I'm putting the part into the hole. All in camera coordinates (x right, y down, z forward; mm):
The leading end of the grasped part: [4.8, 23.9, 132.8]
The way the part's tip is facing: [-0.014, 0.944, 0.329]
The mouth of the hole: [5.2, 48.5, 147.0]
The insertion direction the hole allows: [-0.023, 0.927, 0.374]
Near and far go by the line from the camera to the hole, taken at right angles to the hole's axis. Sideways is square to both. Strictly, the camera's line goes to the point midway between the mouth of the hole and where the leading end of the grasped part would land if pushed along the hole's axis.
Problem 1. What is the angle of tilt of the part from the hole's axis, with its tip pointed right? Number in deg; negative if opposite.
0.7
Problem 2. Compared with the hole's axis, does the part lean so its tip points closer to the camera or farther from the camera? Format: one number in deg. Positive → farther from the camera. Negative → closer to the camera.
-2.7
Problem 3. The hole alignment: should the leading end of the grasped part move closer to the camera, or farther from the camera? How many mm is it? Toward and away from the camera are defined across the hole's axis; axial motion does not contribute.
Farther, 4.0 mm
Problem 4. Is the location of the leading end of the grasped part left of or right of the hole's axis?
Left
